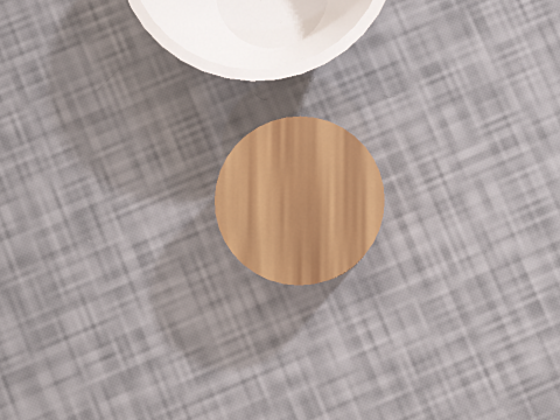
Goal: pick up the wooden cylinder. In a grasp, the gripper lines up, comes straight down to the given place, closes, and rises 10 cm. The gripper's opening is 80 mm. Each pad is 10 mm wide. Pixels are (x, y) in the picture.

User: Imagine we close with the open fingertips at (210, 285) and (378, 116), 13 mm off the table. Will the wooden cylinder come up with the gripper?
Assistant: Yes.
